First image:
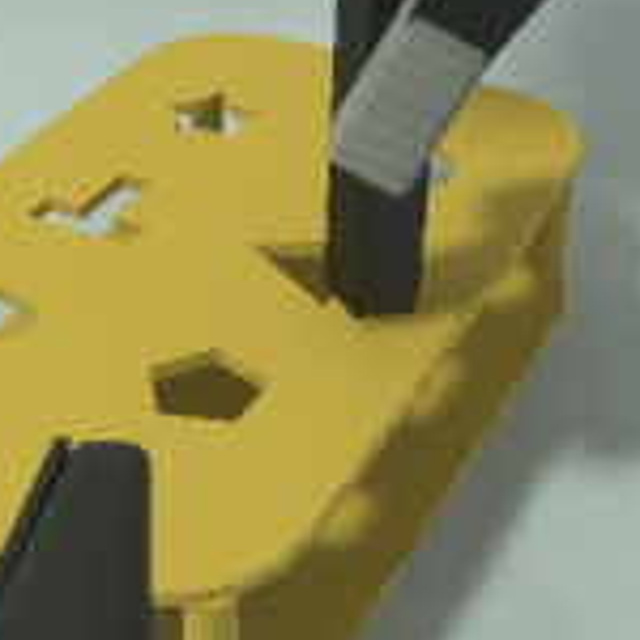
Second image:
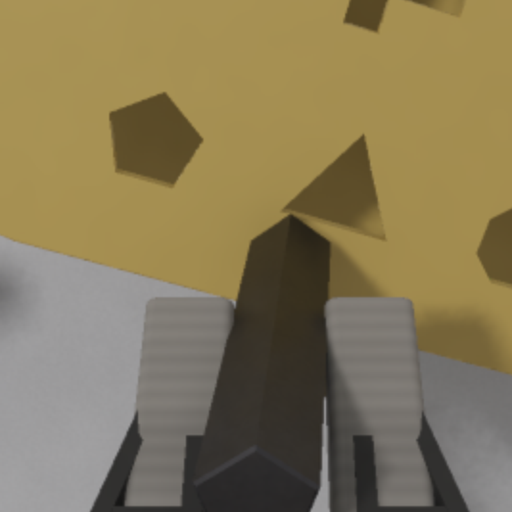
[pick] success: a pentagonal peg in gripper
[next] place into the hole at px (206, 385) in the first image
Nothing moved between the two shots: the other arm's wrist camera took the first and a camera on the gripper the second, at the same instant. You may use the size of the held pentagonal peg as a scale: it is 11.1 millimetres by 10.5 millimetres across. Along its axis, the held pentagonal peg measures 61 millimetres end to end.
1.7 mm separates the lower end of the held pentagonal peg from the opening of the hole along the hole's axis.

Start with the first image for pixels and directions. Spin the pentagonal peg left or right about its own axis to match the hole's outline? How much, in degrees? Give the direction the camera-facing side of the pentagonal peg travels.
16 degrees left

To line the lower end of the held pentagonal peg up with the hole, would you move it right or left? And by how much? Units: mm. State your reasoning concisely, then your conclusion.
Tip at (375, 291), hole at (206, 385)
Gap along the axis ≈ 1.7 mm
Pushed straight in, it lands at (374, 304)
Its miss has a component of 166.3 px right
Scale that way ≈ 9.38 px/mm
Offset = 166.3 / 9.38 = 17.7 mm
Final answer: 17.7 mm left

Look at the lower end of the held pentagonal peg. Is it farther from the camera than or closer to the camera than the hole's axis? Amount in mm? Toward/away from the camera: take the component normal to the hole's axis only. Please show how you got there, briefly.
The first image: tip at (375, 291), hole at (206, 385)
The second image: tip at (290, 252), hole at (153, 141)
Let g be the gap along the axis, d the offset away from the first image's camera, and s the offset to the right in the first image
s ≈ 17.7 mm
In the first image it looks 10.2 mm out along the axis: 0.8 g + 0.6 d - 0.04 s = 10.2
In the second image it looks 23.2 mm across the axis (right is positive): 0.81 d + 0.59 s = 23.2
Solving: g = 1.8 mm, d = 15.7 mm
Final answer: 15.7 mm farther

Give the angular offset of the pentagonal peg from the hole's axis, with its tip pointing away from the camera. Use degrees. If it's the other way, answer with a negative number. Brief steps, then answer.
Tip at (375, 291)
30 mm back along its center line: (390, 54)
If it were straight, that would be at (388, 46)
The difference has a component of 7.6 px closer to the camera
At about 4.21 px/mm, that's 7.6 / 4.21 = 1.8 mm
Its rear end leans asin(1.8 / 30) = 3° that way, so its tip points farther from the camera
Final answer: 3
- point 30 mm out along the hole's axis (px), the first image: (204, 129)
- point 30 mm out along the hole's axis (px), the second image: (122, 210)
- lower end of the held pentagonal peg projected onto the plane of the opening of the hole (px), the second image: (290, 248)

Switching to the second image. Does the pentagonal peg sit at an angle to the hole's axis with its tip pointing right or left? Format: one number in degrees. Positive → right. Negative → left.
3
